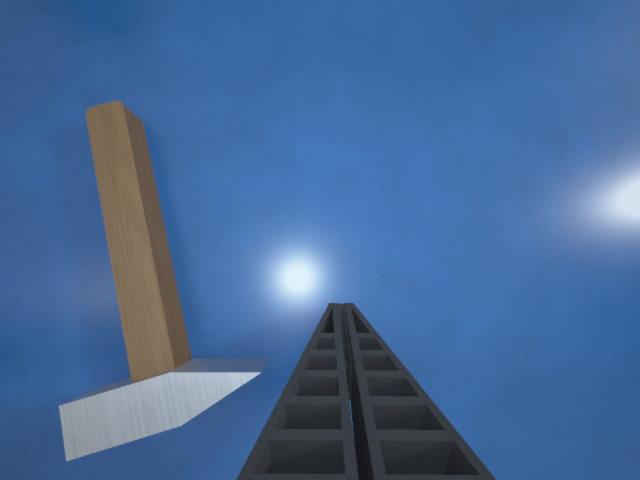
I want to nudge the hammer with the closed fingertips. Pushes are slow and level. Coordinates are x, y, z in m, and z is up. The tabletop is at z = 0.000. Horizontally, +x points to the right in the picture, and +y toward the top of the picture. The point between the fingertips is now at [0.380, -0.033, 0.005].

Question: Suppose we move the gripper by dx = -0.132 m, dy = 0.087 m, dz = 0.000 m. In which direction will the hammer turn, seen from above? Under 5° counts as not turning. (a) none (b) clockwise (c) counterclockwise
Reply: c
